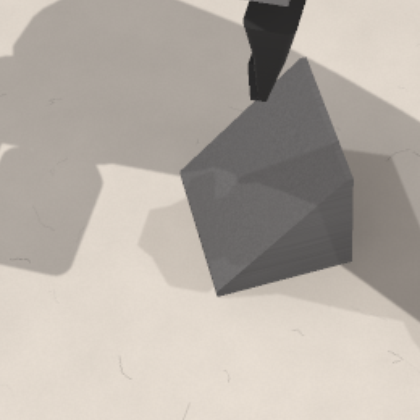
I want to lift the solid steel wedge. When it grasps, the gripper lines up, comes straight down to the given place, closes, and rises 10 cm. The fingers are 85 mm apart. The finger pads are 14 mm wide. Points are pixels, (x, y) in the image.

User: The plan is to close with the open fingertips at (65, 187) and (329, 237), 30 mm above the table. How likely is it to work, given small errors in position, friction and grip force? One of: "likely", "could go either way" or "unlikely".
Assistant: unlikely
